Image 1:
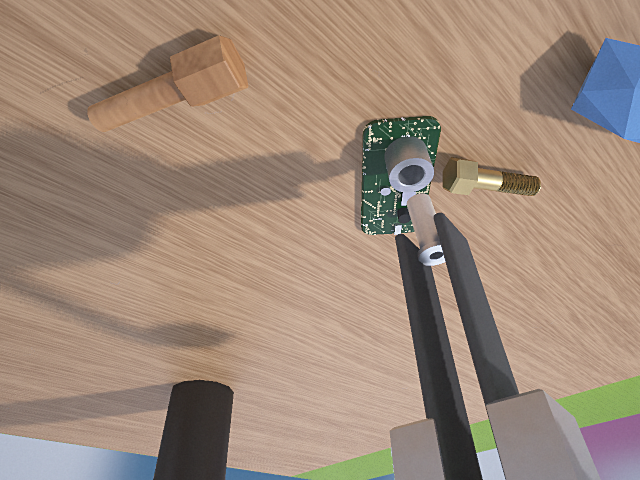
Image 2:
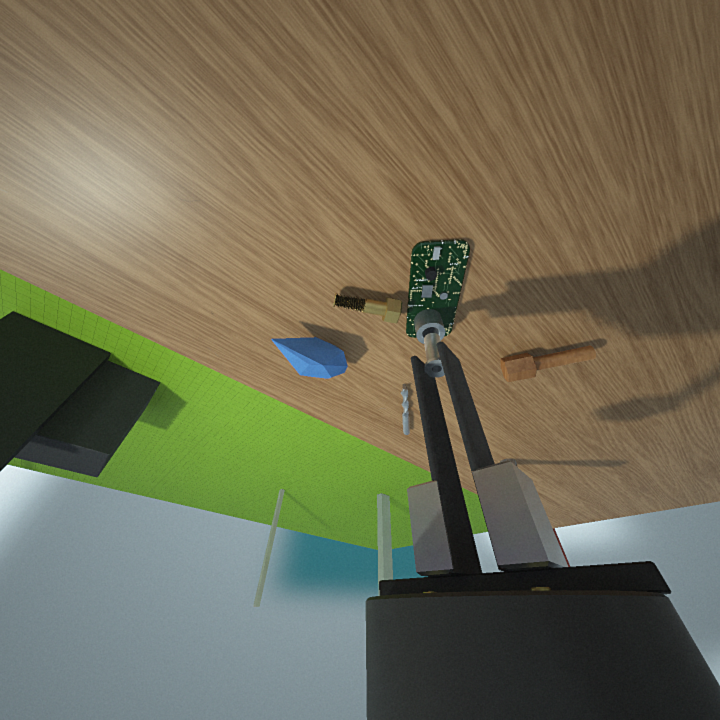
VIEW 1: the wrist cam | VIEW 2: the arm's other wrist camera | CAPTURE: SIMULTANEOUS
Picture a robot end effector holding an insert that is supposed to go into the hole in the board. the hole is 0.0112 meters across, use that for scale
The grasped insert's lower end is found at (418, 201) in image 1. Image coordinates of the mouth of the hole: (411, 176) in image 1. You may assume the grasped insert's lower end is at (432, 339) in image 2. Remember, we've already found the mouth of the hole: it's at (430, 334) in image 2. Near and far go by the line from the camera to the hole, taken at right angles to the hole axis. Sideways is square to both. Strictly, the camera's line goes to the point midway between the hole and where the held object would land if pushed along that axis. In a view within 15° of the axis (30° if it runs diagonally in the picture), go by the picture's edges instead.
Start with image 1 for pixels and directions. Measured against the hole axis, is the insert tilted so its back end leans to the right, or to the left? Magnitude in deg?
right, 2 deg

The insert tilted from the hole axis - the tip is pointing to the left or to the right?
left

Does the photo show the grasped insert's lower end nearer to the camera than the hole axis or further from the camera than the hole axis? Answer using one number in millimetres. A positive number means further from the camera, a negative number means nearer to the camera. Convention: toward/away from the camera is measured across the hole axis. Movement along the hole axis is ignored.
+5

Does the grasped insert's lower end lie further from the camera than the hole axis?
yes

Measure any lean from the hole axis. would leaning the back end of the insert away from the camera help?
no

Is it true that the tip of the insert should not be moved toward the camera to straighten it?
Yes

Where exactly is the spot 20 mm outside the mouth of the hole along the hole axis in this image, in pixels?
(420, 208)

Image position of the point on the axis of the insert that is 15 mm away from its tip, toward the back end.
(427, 229)

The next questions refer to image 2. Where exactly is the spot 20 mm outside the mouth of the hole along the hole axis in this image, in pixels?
(435, 354)

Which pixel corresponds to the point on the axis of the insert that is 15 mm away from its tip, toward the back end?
(434, 354)

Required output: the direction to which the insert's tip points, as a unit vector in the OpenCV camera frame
[0.10, -0.65, 0.75]

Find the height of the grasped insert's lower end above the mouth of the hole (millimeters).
11 mm

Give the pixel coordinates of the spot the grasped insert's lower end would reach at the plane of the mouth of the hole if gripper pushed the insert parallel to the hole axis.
(429, 328)

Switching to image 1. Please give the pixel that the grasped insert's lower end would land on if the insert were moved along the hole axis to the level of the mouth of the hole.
(413, 184)

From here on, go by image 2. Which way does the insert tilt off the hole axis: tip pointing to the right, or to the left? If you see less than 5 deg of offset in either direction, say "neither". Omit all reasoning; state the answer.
neither

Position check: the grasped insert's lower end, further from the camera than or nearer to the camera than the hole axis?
nearer
